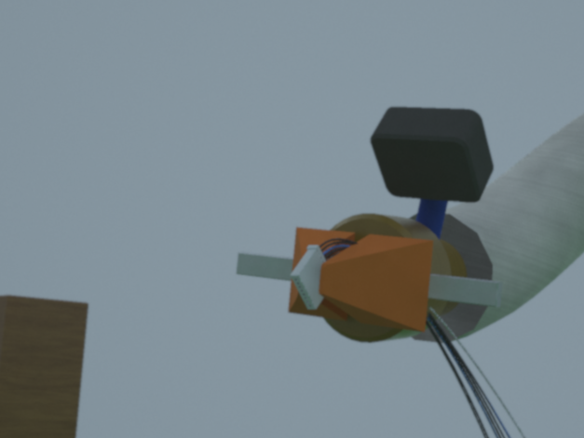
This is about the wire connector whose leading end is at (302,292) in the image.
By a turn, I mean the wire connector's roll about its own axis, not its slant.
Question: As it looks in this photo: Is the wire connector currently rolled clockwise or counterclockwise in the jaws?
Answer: counterclockwise
